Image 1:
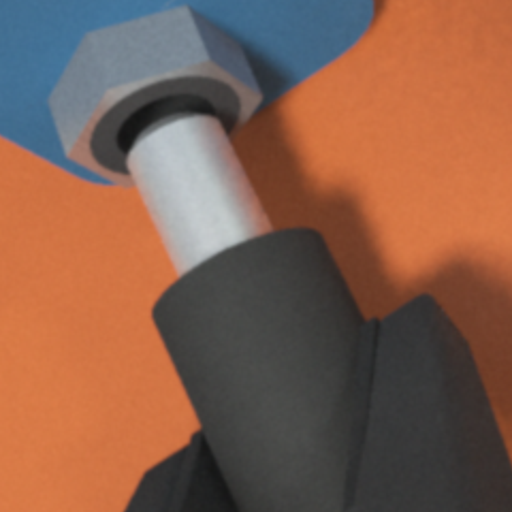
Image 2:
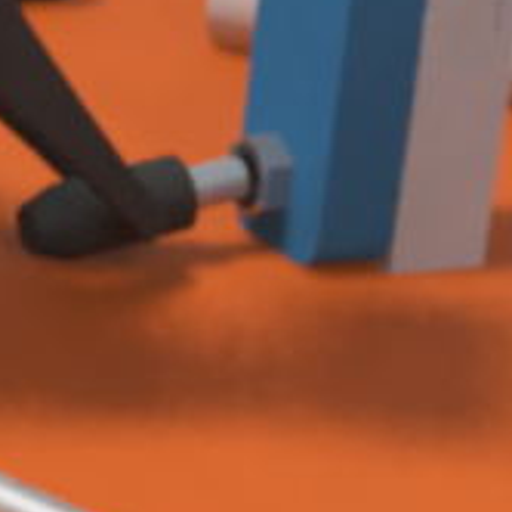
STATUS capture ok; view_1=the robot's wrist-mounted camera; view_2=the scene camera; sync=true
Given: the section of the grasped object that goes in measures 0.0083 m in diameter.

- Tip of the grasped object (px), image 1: (168, 132)
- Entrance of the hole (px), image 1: (166, 126)
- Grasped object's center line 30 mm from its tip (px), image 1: (326, 460)
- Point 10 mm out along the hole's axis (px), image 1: (204, 224)
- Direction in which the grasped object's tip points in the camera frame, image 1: [-0.45, -0.81, 0.37]
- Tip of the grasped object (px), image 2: (242, 176)
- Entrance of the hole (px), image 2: (245, 176)
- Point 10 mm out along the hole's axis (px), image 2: (200, 178)
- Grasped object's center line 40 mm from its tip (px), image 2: (55, 223)
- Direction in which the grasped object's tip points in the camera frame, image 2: [0.80, -0.26, 0.54]
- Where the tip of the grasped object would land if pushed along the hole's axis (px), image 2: (245, 175)
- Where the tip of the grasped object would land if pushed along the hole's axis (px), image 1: (165, 126)
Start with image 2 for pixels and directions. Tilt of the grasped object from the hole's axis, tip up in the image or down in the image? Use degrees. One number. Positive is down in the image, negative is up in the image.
-9.6
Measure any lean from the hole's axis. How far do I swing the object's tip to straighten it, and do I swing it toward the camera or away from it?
3.2°, away from the camera
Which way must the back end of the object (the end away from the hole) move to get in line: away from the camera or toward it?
Toward it
